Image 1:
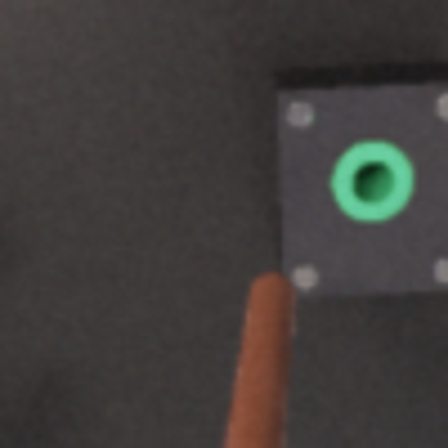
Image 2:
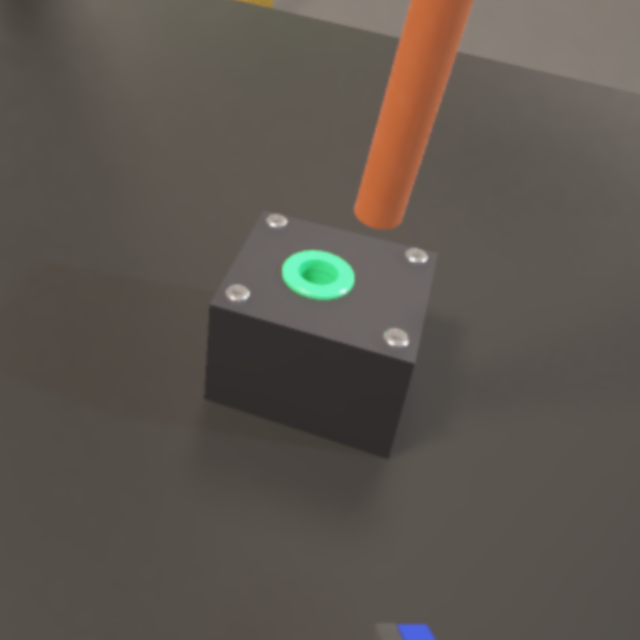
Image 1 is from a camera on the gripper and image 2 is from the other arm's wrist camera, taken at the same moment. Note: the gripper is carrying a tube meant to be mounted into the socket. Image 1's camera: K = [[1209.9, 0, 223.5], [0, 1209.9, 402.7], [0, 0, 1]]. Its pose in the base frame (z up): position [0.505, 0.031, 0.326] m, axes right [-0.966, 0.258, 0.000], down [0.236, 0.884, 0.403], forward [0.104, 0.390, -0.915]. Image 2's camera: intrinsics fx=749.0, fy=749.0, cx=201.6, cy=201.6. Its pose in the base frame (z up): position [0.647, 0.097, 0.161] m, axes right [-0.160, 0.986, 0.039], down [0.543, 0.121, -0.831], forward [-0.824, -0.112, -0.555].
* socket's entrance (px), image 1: (373, 182)
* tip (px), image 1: (272, 294)
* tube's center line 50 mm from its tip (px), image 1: (259, 403)
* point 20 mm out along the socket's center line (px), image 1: (383, 203)
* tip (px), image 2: (378, 213)
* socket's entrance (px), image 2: (318, 271)
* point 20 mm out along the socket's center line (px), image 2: (328, 210)
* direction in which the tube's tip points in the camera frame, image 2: [-0.08, 0.76, 0.64]
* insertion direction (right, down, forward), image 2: [-0.04, 0.83, 0.55]
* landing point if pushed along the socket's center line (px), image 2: (349, 352)
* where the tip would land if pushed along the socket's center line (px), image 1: (267, 243)

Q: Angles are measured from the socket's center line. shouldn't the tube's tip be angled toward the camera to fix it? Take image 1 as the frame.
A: no

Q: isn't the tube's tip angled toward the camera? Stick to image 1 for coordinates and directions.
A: yes

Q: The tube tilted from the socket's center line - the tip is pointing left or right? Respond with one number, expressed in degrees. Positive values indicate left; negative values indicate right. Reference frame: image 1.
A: -6

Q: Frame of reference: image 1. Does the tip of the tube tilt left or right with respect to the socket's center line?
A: right

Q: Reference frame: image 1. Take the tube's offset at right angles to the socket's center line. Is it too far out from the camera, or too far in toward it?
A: Too far out from the camera, 7.1 mm.

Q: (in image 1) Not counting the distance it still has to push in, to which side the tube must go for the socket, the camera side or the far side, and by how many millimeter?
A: To the camera side, 7.1 mm.

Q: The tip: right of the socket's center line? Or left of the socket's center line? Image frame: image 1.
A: left

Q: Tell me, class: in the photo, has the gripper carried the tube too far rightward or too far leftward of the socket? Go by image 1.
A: It has carried it too far leftward.

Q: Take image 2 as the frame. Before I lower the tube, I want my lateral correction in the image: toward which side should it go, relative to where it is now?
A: The left.

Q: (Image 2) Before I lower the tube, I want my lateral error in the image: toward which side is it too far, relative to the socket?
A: The right.
